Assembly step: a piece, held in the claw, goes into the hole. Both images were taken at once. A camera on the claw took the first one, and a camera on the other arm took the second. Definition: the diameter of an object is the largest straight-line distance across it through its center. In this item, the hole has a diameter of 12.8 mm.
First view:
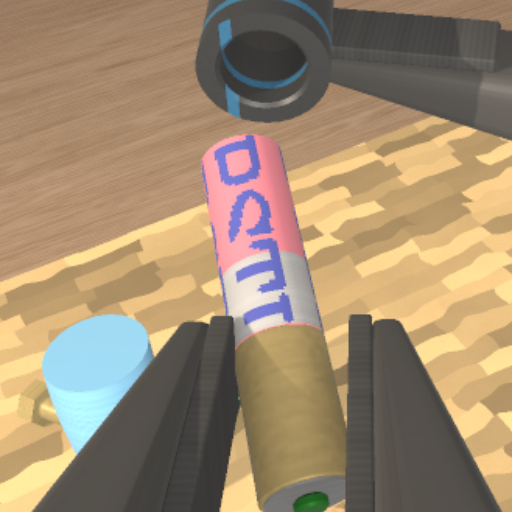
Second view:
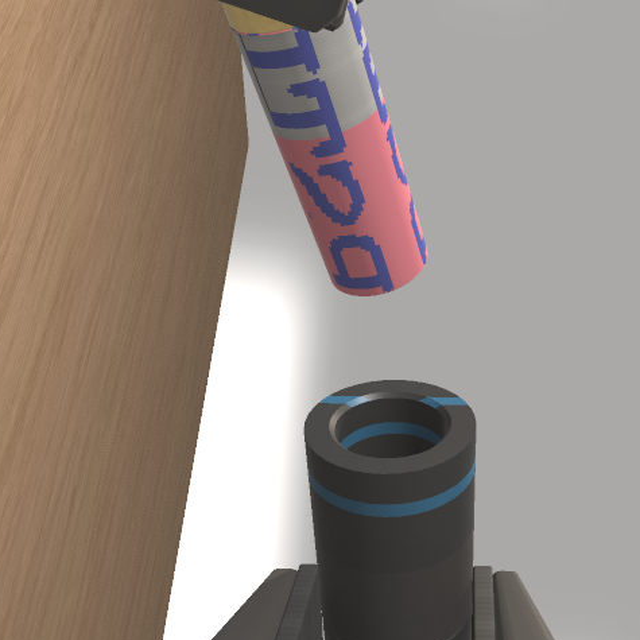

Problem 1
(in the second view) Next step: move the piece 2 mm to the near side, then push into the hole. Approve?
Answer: Not yet. Tilt the piece's rear end 14° right and 12° to the far side, pivoting on its tip. Then make that move, and slide it straight in.
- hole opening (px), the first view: [263, 70]
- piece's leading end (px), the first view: [241, 157]
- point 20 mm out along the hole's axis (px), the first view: [251, 161]
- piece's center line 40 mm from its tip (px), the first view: [302, 459]
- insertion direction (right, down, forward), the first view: [-0.01, -0.59, 0.80]
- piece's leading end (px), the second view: [380, 267]
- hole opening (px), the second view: [390, 422]
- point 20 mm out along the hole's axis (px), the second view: [384, 258]
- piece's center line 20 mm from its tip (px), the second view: [318, 87]
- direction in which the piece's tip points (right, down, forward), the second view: [0.19, 0.70, 0.69]
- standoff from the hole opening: 18 mm
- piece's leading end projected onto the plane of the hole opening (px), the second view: [386, 415]
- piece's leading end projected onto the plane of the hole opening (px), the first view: [253, 73]
